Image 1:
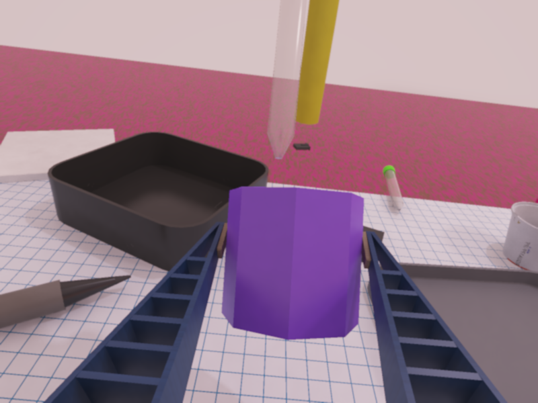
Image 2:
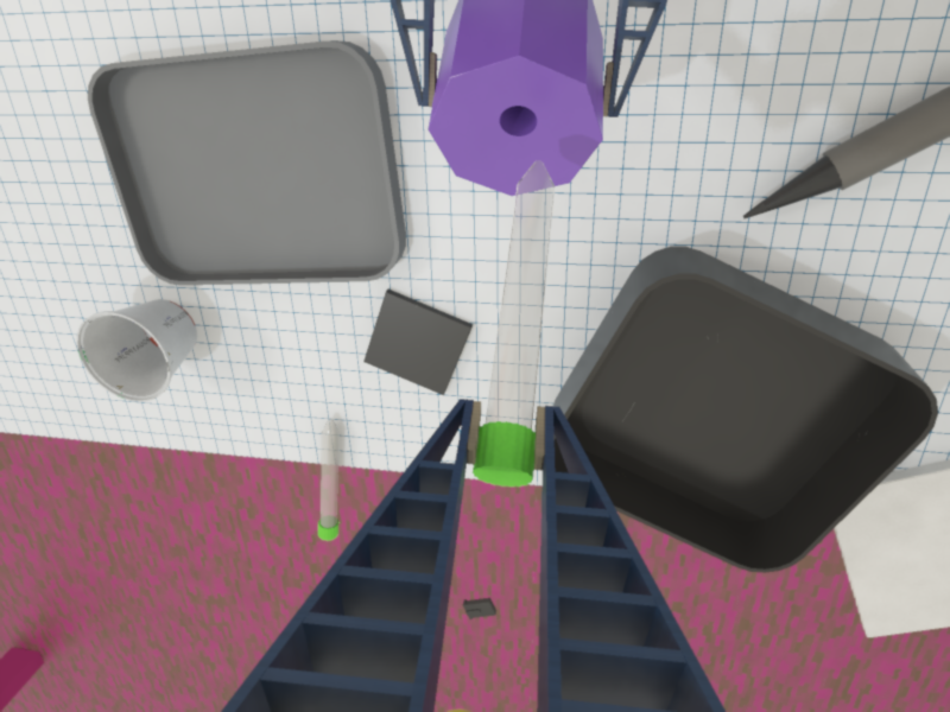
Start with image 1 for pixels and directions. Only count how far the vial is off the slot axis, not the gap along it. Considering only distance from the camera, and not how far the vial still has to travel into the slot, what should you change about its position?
Move it closer to the camera
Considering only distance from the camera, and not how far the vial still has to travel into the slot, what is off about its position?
It is too far from the camera
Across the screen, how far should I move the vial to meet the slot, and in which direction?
7 mm to the right
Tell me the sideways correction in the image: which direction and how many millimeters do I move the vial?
Right, 7 mm
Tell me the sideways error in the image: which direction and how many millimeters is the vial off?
Left, 7 mm
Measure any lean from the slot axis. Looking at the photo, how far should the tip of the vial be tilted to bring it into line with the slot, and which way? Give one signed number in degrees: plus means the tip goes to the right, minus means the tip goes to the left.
2°
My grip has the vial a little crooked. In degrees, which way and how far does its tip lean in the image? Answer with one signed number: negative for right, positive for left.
2°
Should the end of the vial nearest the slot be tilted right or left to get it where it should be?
right
